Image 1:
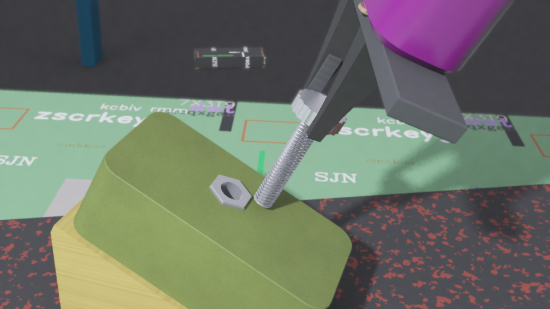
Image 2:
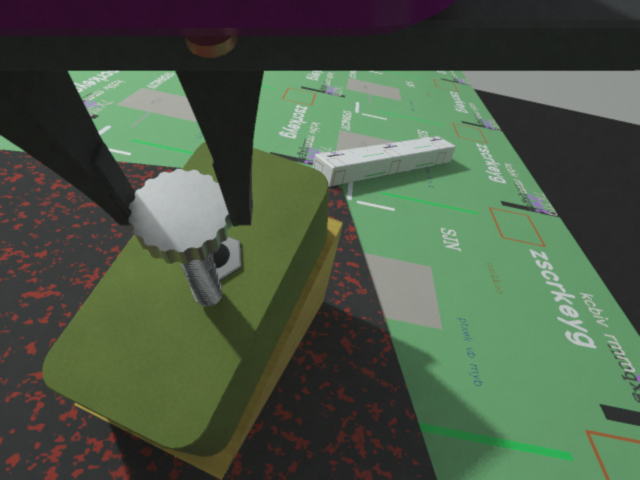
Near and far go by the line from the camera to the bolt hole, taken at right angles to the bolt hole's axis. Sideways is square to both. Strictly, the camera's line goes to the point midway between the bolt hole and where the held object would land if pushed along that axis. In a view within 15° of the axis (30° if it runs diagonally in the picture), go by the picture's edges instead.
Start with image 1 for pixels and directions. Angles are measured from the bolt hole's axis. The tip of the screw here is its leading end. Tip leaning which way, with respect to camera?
Toward the camera.
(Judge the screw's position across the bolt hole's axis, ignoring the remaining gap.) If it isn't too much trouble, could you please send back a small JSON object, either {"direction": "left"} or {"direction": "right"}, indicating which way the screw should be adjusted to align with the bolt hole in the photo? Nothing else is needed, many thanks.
{"direction": "left"}
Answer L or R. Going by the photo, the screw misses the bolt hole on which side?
R
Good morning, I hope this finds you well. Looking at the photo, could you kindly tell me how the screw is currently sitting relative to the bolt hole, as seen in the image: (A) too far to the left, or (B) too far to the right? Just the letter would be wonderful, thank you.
B
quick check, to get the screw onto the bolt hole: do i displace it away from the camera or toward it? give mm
toward the camera, 4.6 mm
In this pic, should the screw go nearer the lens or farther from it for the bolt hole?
Nearer
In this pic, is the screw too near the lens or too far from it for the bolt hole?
Too far
